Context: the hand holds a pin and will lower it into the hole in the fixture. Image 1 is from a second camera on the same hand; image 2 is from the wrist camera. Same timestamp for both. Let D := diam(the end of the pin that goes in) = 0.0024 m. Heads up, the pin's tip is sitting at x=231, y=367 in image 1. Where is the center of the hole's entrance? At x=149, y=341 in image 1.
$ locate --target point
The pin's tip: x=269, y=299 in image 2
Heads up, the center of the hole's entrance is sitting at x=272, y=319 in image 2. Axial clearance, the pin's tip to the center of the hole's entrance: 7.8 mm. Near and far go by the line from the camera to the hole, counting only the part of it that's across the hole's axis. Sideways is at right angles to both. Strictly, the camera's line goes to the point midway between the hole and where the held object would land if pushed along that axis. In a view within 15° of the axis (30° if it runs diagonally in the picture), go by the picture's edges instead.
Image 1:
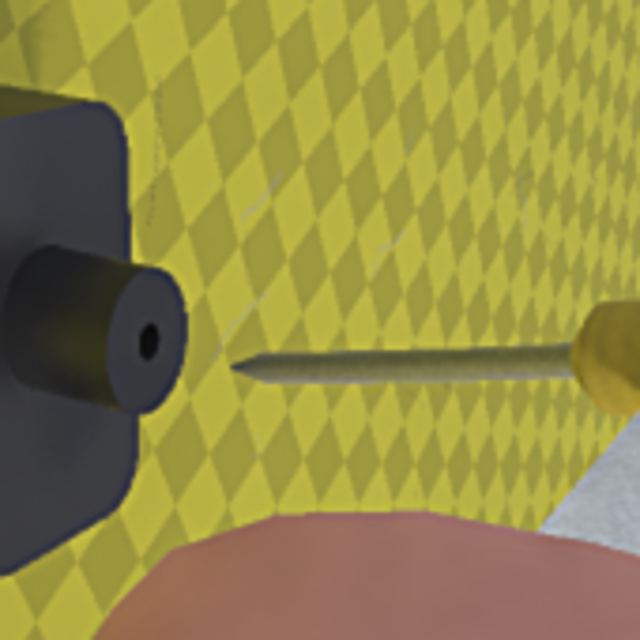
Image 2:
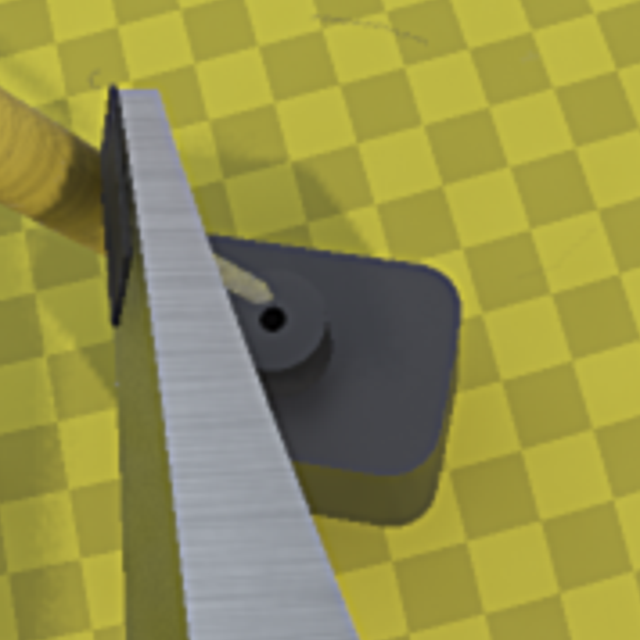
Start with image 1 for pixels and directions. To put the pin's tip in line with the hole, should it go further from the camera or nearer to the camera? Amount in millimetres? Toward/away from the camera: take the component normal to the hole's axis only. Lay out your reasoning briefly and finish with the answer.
Image 1: tip at x=231, y=367, hole at x=149, y=341
Image 2: tip at x=269, y=299, hole at x=272, y=319
Let g be the gap along the axis, d the offset away from image 1's camera, and s the offset downward in image 1
s ≈ 0.6 mm
In image 1 it looks 6.5 mm out along the axis: 0.85 g + 0.53 d = 6.5
In image 2 it looks 0.3 mm across the axis (right is positive): 0.74 d + 0.67 s = 0.3
Solving: g = 7.7 mm, d = -0.1 mm
Answer: further, 0.1 mm
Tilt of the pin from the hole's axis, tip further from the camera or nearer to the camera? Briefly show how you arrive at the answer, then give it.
If it were straight, the pin would be seen about 61° from end-on
It's seen about 47° from end-on
Its tail end leans 61 - 47 = 14° nearer to the camera, so its tip points further from the camera
Answer: further
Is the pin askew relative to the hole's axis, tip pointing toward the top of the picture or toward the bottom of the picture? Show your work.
Tip at x=231, y=367
30 mm back along its center line: x=562, y=360
If it were straight, that would be at x=605, y=433
The difference has a component of 63.9 px toward the top of the picture
At about 14.44 px/mm, that's 63.9 / 14.44 = 4.4 mm
Its tail end leans asin(4.4 / 30) = 8° that way, so its tip points toward the bottom of the picture
Answer: down
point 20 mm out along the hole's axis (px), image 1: x=376, y=387
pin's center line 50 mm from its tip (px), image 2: x=43, y=171
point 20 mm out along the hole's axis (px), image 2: x=254, y=251
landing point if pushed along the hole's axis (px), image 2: x=276, y=323
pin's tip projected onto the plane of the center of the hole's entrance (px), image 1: x=146, y=349
